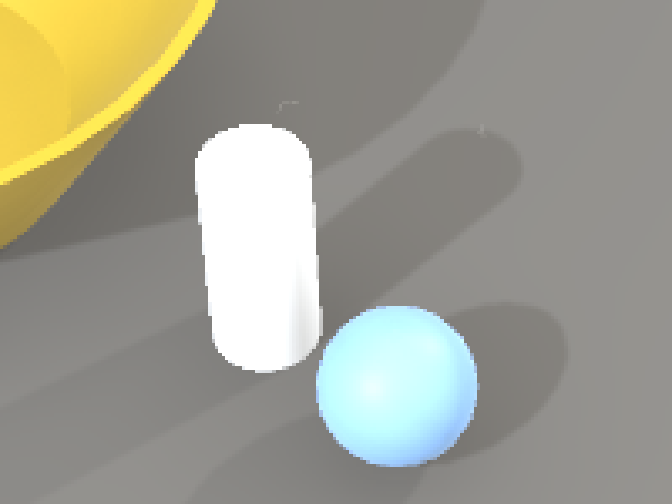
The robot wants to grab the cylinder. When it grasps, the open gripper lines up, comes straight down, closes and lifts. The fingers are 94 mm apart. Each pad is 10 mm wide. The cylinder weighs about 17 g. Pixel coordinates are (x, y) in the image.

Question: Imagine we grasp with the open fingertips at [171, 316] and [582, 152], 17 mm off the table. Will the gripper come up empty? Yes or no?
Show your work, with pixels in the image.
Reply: Way in: clear.
The fingers overlap it by 33 mm from their tips.
Width at the pads: 21 mm
Once gripped, the pads press on it head-on.
Weight: about 17 g
Center of mass: [260, 250], 1 mm horizontally from the middle of where it's gripped
The pads can hold that.
Answer: No
